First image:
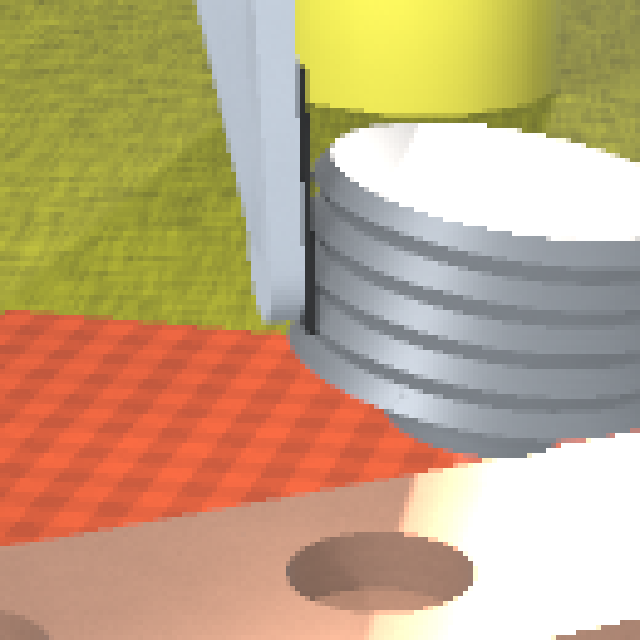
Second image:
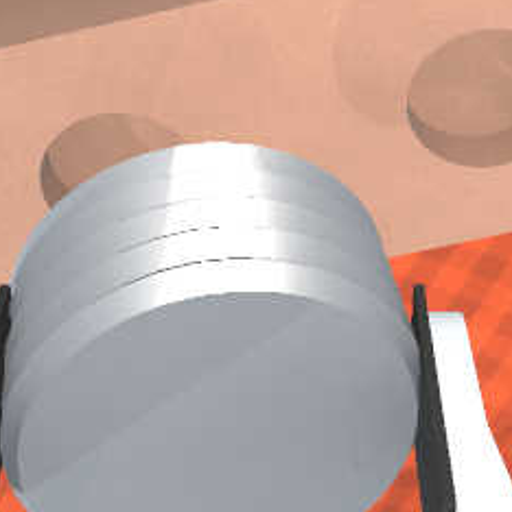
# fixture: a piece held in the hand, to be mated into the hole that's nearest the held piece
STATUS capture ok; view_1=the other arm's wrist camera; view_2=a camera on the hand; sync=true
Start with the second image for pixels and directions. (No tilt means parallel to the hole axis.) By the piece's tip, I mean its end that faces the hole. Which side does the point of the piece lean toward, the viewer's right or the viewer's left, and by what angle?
The viewer's left, 8°
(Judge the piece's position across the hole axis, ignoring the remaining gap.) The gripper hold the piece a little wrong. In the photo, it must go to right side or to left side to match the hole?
Left side
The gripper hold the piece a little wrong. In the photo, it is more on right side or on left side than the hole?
Right side
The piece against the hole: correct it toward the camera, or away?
away
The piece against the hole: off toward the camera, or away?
toward the camera
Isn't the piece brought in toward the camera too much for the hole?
Yes
